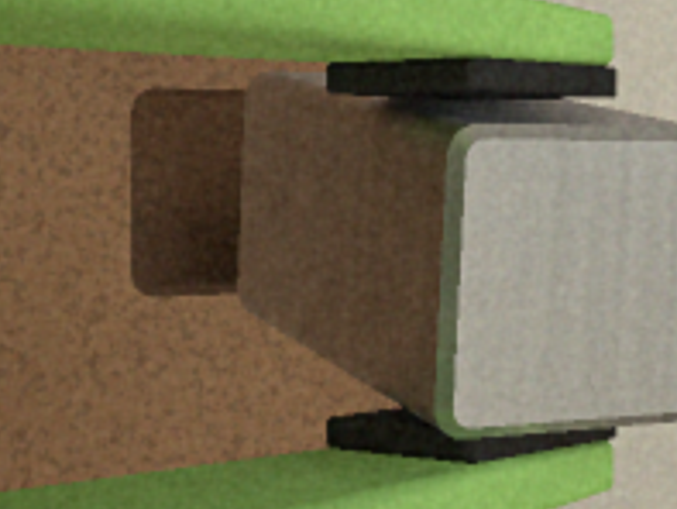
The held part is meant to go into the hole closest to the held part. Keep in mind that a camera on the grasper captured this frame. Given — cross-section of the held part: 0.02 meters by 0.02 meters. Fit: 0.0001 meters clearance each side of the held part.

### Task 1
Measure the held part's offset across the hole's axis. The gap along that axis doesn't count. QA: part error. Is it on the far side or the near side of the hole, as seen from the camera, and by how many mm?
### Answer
Near side, 1 mm
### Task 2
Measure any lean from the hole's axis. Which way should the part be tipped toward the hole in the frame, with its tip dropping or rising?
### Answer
dropping
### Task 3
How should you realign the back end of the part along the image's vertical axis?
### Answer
Tilt it up
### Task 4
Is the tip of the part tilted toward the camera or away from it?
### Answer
away
